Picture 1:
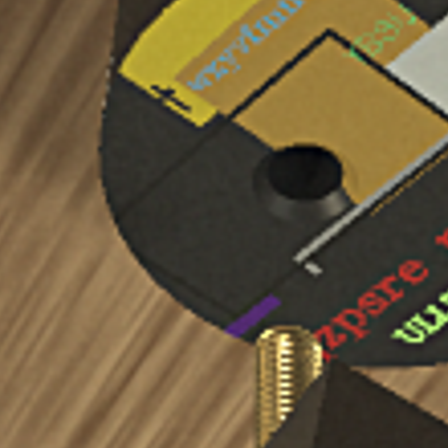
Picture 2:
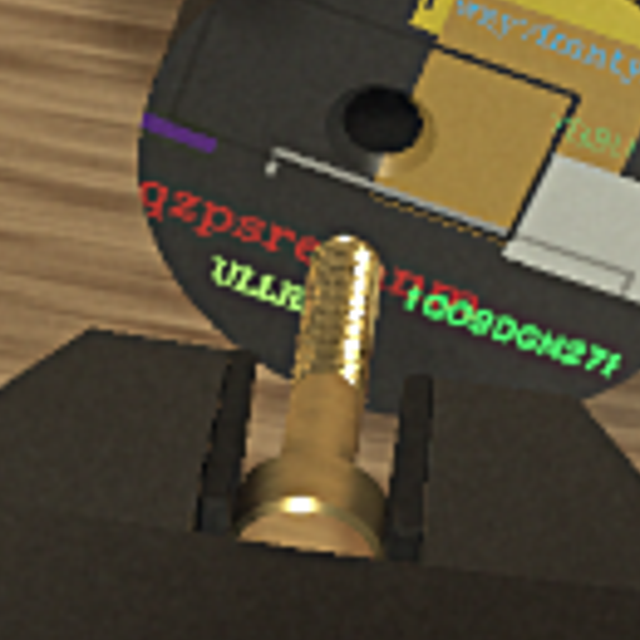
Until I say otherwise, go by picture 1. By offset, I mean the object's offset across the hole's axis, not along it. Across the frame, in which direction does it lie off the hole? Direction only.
left

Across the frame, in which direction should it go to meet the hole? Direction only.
right

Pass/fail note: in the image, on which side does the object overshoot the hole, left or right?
Left
